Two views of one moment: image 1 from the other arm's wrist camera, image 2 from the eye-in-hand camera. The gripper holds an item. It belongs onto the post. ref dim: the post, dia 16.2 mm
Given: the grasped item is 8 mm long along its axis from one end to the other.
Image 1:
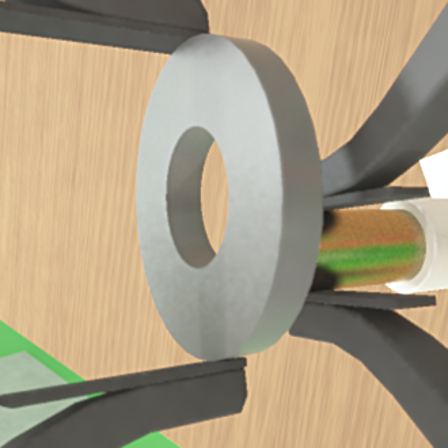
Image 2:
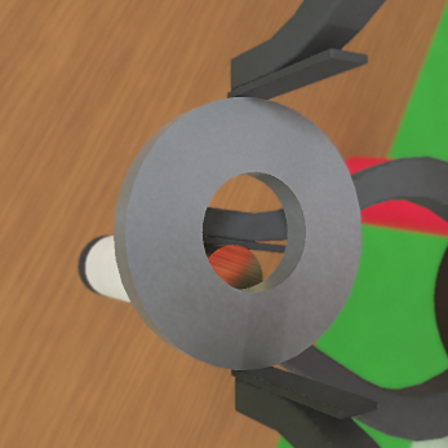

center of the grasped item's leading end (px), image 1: (231, 196)
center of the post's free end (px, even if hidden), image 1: (254, 254)
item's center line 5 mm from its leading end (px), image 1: (207, 197)
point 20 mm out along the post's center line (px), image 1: (153, 260)
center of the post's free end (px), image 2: (232, 280)
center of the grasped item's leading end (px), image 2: (239, 231)
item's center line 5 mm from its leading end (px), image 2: (250, 231)
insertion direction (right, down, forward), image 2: [-0.52, 0.06, 0.85]
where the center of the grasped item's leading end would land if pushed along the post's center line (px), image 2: (232, 231)
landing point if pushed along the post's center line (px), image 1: (248, 196)
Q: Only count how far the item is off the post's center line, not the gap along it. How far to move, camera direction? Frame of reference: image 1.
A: 1.8 mm toward the camera.
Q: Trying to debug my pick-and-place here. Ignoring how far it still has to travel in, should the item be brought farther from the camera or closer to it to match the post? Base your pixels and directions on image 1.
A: Closer
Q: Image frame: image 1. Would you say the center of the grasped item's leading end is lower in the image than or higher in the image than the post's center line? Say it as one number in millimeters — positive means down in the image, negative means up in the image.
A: -11.0
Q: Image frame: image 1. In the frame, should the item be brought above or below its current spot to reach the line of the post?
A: Below
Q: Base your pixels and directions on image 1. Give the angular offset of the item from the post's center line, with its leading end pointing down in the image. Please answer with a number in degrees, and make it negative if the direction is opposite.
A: -1
